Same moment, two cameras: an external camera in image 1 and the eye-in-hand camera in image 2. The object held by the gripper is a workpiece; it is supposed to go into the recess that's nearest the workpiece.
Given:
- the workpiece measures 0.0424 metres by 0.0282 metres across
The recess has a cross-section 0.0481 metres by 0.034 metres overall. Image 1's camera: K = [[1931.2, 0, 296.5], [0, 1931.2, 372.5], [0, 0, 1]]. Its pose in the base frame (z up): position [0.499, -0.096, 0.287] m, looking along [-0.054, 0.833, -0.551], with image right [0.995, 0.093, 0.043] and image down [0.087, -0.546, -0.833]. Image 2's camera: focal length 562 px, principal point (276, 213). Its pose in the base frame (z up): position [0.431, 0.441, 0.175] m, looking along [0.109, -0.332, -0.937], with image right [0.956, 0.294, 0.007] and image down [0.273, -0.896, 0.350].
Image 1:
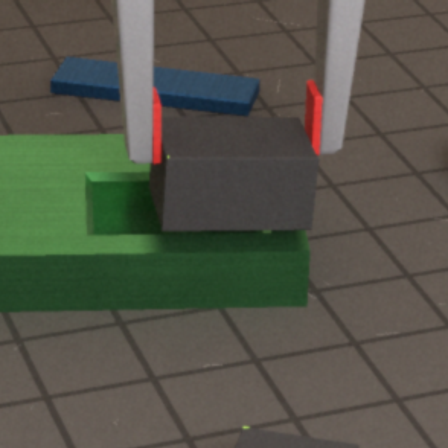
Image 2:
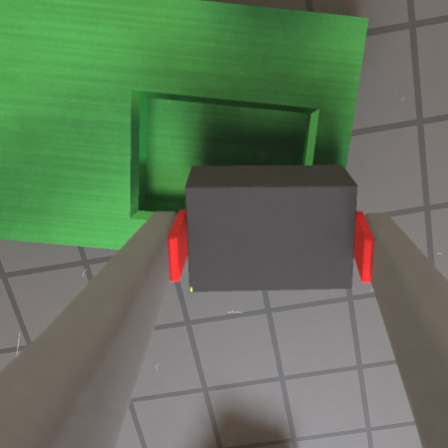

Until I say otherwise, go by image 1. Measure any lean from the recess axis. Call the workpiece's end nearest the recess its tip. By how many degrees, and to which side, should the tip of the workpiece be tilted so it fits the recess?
2.8° to the right

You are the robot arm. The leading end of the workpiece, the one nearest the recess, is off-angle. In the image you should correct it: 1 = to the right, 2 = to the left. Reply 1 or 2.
1

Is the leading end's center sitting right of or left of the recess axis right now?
Right

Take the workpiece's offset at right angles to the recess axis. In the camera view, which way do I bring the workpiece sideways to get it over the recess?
To the left

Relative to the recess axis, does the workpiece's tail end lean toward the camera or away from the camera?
Away

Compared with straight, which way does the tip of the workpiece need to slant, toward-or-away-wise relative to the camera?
Away from the camera

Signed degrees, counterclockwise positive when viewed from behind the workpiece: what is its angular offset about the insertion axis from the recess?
+5.1

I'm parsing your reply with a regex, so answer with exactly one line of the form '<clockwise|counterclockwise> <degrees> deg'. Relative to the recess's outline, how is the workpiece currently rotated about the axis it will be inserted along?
counterclockwise 5.1 deg

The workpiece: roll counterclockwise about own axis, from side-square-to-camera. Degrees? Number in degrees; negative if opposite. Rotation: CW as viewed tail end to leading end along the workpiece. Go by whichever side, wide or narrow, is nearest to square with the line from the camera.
11.7

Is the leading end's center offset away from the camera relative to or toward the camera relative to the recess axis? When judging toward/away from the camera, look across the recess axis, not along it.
Toward
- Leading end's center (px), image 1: (229, 208)
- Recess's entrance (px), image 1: (176, 201)
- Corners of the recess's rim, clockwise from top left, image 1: (91, 175), (253, 173), (263, 229), (93, 231)
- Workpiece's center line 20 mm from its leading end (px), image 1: (234, 144)
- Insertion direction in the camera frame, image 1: [-0.04, 0.83, 0.55]
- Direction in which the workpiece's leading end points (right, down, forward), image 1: [-0.09, 0.86, 0.51]
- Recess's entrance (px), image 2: (221, 165)
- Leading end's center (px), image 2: (267, 212)
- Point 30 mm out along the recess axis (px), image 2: (210, 199)
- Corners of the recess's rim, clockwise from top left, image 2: (138, 98), (311, 115), (297, 227), (136, 212)
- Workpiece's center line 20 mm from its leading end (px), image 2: (271, 237)
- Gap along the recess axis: 4.0 mm
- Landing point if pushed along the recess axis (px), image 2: (267, 208)
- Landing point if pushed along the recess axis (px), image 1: (228, 220)

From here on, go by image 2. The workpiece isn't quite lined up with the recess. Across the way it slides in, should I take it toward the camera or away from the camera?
toward
